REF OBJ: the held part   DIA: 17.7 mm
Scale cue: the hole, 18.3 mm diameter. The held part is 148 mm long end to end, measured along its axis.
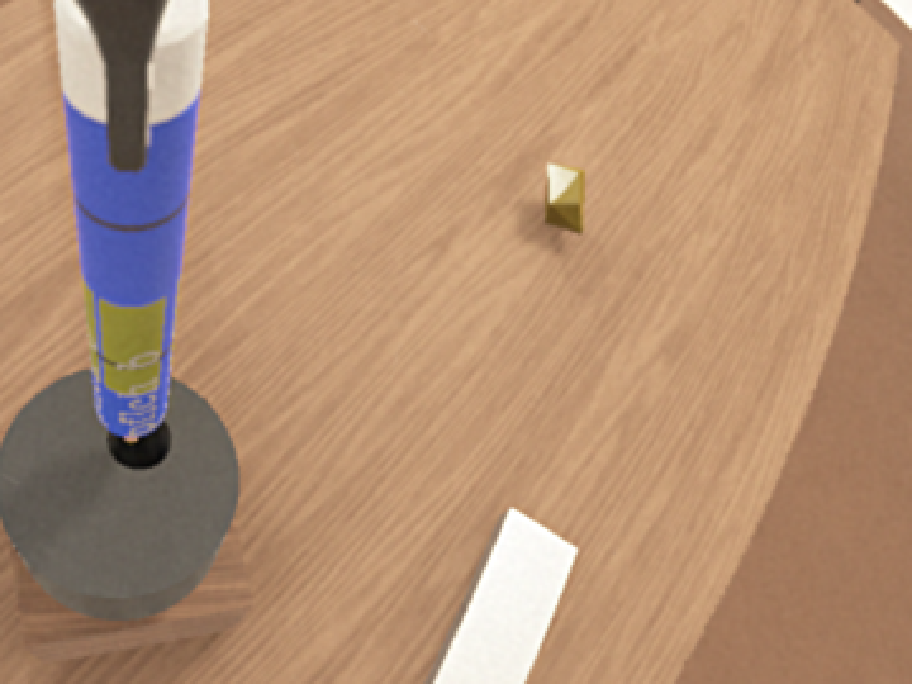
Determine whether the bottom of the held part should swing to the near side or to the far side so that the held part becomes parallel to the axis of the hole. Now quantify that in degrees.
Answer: near side, 1°
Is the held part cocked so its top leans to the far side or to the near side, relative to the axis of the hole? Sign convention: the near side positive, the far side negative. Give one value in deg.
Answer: 1
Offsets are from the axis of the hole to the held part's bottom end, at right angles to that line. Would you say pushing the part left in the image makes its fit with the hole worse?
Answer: Yes
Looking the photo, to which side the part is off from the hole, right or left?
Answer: Left
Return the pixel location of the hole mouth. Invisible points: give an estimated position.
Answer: (139, 439)
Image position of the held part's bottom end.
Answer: (131, 439)
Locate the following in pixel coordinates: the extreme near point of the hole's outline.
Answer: (139, 470)
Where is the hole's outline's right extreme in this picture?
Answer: (172, 439)
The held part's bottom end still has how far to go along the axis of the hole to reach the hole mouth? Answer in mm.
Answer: 1.5 mm
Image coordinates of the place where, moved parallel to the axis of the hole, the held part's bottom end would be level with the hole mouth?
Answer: (131, 441)
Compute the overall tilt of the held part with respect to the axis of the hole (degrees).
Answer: 1°
